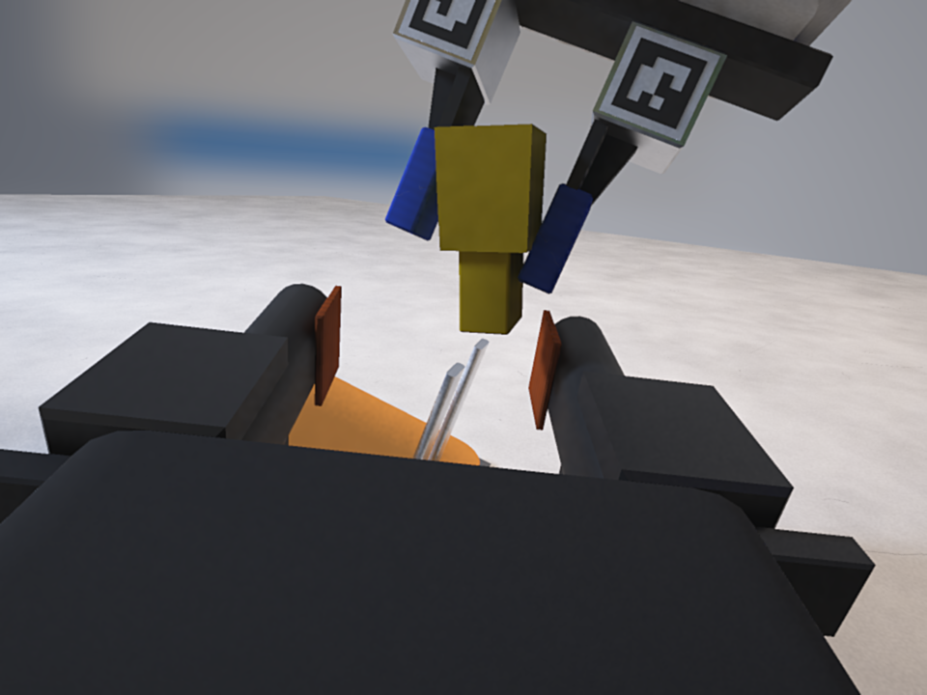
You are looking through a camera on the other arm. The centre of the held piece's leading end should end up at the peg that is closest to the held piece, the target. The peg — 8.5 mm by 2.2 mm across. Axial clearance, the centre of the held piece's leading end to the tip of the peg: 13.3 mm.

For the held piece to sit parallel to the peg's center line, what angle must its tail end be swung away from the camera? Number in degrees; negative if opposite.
-4.3

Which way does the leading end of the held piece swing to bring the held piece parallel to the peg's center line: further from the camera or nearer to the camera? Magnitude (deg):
4.3 degrees further

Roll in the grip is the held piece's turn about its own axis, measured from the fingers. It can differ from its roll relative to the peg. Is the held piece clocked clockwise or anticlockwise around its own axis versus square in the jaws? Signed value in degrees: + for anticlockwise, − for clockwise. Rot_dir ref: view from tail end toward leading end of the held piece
-0.3

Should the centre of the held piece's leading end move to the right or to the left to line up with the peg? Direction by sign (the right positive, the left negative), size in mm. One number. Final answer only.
-4

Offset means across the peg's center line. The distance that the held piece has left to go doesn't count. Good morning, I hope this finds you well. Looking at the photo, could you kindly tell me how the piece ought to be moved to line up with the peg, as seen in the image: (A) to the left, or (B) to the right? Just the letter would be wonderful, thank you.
A

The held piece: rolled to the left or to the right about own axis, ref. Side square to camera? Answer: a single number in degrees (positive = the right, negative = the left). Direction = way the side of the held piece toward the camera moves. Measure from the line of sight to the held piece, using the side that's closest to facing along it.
-12.4

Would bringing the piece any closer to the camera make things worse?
Yes

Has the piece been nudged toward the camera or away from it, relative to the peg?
Toward it
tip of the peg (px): (455,369)
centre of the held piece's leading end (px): (492,324)
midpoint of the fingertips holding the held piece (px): (470,259)
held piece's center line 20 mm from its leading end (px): (493,225)
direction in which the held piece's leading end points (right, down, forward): [0.01, 0.96, 0.27]
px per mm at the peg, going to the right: 4.6
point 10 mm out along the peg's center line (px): (472,329)
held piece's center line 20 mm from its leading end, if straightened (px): (530,233)
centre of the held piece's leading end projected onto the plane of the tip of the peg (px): (469,378)
